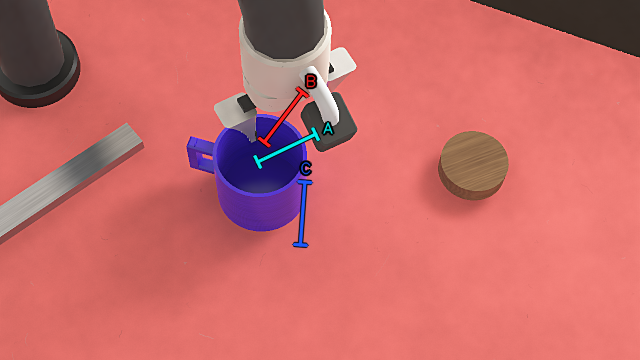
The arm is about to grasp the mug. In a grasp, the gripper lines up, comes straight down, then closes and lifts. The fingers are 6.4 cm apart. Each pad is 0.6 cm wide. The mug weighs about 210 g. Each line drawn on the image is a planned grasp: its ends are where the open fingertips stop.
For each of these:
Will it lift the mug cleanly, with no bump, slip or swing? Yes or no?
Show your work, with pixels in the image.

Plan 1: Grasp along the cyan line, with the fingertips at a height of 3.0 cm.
Open fingertips: (257, 161) and (315, 134)
Way in: clear.
The fingers overlap it by 4.6 cm from their tips.
Width at the pads: 0.6 cm
Once gripped, the pads press on it head-on.
Weight: about 210 g
Center of mass: (255, 175), 4.4 cm horizontally from the middle of where it's gripped
The pads can hold that.
Answer: Yes
